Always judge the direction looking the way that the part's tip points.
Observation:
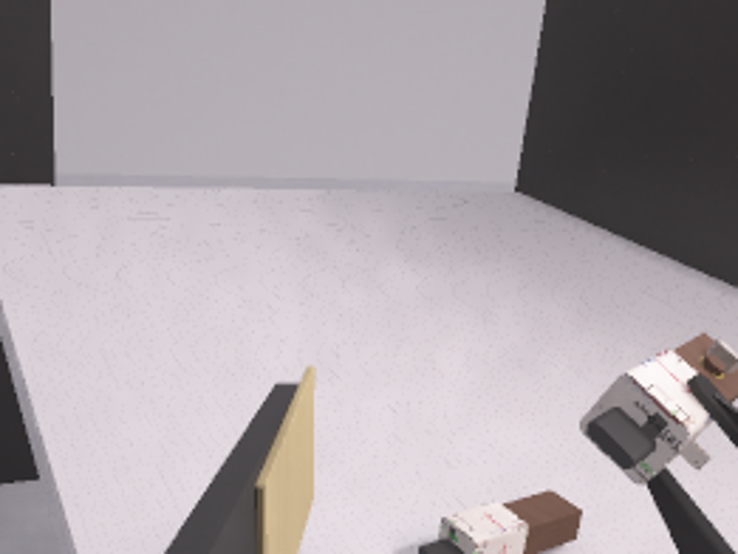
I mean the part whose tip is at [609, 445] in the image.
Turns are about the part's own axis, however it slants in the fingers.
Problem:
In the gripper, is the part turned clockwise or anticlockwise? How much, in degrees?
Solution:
clockwise, 9°
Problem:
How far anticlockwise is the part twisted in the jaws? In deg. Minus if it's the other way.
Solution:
-9
